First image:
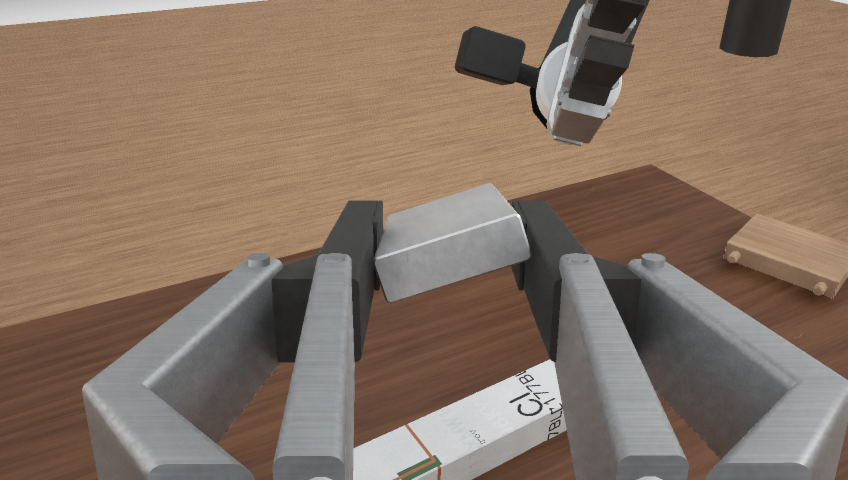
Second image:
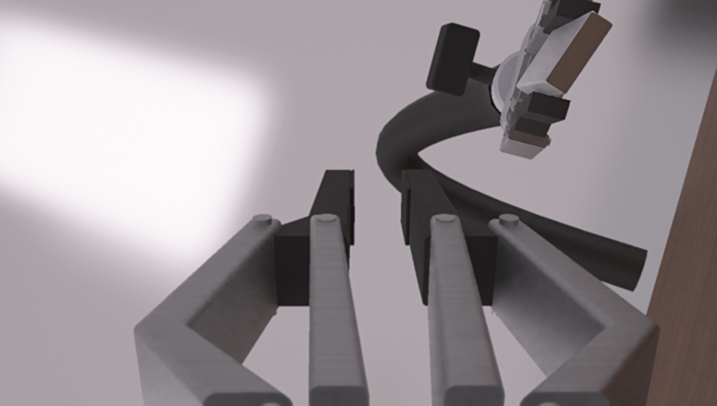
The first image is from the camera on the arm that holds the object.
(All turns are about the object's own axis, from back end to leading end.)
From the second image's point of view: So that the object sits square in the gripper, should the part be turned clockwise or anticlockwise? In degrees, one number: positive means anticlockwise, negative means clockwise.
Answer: 18
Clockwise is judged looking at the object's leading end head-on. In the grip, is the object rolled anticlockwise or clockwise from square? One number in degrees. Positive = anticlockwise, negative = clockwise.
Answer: -18
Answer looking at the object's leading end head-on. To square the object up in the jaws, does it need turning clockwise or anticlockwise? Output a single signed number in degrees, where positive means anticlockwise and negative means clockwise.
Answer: 18
